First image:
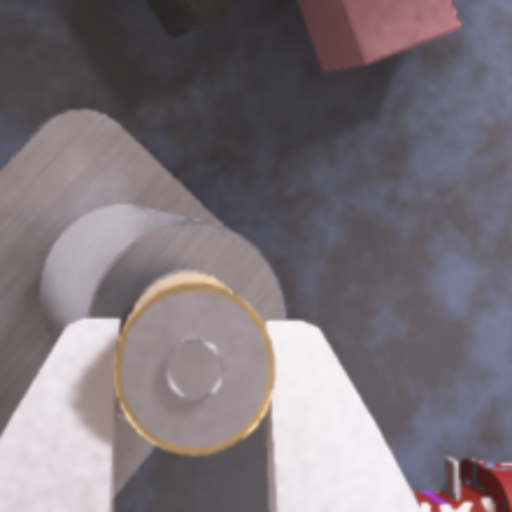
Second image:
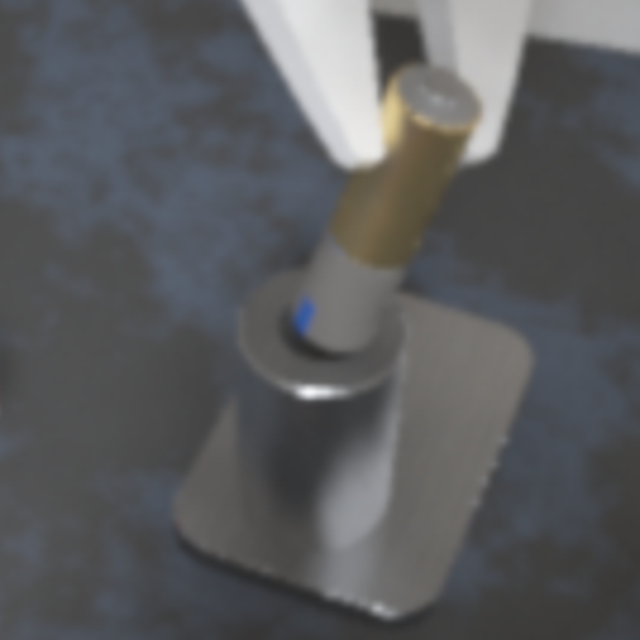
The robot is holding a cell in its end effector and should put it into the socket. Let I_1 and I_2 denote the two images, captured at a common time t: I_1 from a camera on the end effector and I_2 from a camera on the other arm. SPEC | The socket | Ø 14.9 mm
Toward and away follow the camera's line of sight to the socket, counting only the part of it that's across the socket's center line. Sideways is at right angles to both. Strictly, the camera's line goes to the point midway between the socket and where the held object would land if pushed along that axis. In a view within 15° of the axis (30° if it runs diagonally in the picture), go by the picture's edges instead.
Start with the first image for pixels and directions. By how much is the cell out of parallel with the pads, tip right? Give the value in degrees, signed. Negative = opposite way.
0
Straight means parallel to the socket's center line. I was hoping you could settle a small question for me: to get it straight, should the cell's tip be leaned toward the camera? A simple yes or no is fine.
Yes
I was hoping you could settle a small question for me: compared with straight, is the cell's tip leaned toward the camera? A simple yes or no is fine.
No
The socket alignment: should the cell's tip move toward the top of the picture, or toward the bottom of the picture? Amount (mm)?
Down, 0.2 mm
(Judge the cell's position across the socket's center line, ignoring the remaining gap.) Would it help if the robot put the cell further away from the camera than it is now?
Yes
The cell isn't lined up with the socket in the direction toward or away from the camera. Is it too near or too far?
Too near
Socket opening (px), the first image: (190, 330)
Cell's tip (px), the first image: (186, 325)
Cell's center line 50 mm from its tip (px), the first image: (194, 367)
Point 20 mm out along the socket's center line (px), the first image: (235, 357)
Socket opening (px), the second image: (323, 327)
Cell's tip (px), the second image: (333, 319)
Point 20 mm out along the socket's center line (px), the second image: (329, 242)
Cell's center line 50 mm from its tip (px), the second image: (438, 95)
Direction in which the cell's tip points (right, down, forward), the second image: [-0.30, 0.70, 0.64]
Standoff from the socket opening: 2.6 mm
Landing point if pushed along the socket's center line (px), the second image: (332, 329)
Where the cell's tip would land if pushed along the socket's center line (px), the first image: (181, 322)
